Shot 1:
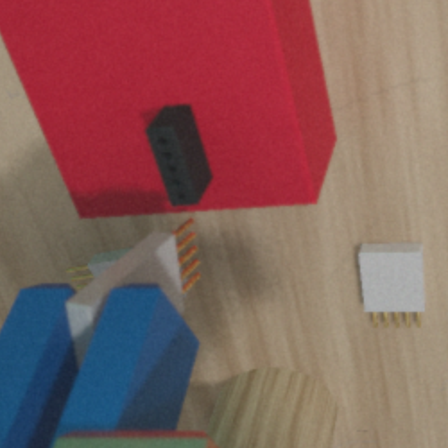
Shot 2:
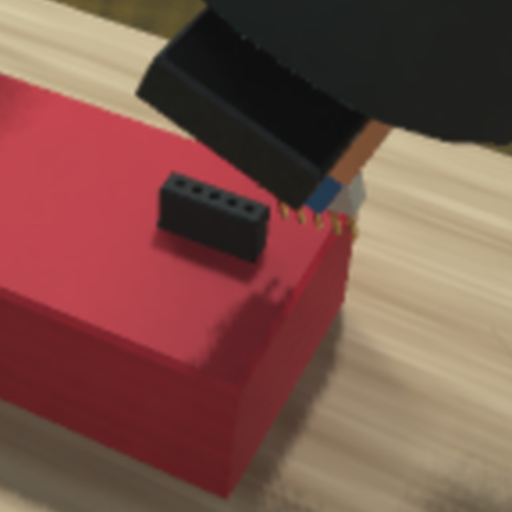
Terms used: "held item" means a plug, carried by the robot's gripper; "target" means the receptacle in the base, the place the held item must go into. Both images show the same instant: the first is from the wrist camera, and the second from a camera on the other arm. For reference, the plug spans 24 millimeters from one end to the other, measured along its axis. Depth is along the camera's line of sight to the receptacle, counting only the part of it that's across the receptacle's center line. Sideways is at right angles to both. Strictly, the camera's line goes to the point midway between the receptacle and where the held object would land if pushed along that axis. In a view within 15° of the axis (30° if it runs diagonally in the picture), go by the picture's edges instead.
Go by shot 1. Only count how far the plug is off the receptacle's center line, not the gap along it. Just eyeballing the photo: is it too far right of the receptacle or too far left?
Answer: It's too far right.
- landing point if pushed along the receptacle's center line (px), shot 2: (318, 232)
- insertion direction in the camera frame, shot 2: [0.04, 0.80, 0.60]
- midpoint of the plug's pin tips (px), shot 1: (195, 248)

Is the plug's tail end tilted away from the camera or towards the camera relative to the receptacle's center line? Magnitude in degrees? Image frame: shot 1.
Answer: 1.1° towards
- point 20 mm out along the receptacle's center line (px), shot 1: (109, 262)
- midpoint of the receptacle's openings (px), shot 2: (214, 195)
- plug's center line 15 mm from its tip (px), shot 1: (132, 305)

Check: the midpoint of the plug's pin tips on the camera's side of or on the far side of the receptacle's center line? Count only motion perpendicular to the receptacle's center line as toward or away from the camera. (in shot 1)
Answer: far side

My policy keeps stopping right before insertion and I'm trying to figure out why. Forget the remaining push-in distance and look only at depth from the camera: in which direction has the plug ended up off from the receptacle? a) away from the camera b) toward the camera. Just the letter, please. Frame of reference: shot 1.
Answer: a
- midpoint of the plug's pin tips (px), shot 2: (319, 226)
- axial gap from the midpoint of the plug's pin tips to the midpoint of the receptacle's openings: 1.1 mm
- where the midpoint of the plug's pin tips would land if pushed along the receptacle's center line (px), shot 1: (197, 243)

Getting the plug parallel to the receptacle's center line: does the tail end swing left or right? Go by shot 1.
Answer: right

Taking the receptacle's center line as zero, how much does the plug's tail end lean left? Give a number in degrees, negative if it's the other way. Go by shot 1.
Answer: 15.3
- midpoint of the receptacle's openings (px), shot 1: (171, 169)

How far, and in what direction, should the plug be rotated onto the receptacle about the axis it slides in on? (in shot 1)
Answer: 4.4 degrees counterclockwise

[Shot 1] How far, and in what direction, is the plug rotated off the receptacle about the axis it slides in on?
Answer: 4.4 degrees clockwise
